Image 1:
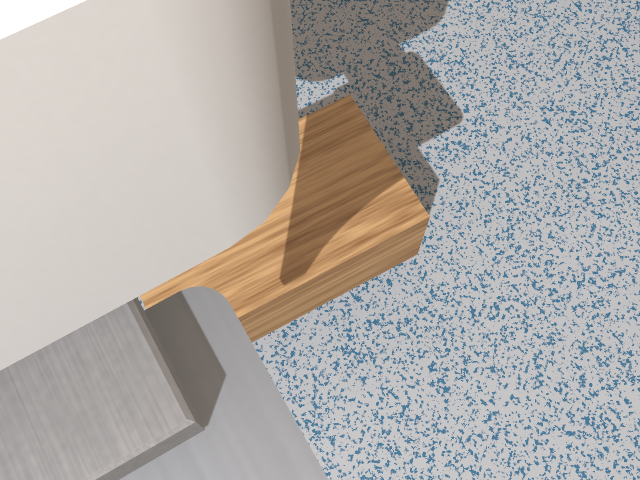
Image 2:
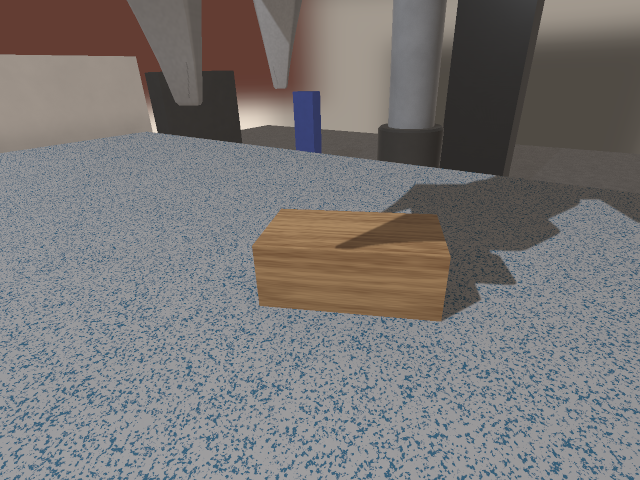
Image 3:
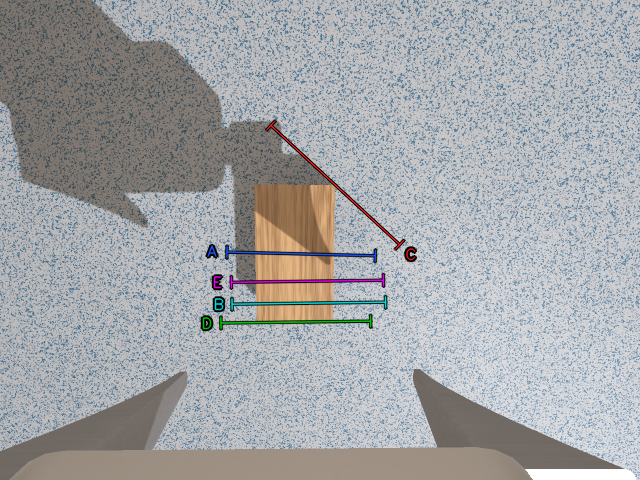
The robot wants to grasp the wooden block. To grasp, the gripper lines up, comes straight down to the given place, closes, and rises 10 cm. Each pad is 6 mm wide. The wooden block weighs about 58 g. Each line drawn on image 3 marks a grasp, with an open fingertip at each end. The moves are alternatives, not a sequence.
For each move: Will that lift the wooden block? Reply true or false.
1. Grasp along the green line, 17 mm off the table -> false
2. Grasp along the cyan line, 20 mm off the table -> true
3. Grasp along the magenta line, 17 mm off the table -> true
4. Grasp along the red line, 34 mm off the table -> false
